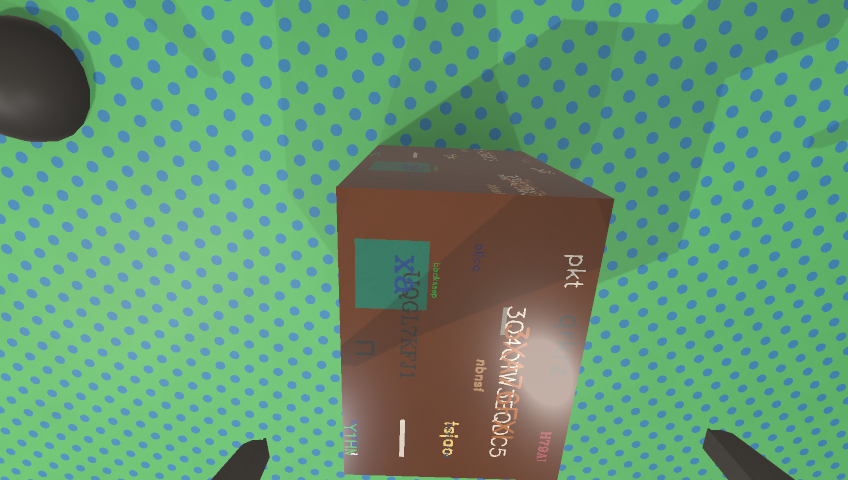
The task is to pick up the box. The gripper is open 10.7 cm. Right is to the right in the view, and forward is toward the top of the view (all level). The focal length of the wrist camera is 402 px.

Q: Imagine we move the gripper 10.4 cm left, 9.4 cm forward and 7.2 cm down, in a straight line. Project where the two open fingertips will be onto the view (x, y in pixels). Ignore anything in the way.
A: [1, 58] and [317, 50]

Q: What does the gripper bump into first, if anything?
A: The box

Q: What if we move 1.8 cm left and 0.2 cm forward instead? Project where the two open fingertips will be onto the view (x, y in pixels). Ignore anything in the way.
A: [195, 441] and [633, 432]

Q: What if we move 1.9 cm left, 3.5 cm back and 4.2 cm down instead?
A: [270, 429] and [556, 422]

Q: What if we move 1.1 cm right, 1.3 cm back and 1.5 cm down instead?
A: [330, 439] and [698, 431]

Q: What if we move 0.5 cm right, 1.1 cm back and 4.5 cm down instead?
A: [332, 369] and [629, 362]

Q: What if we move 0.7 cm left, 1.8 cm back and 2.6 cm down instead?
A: [282, 424] and [615, 417]
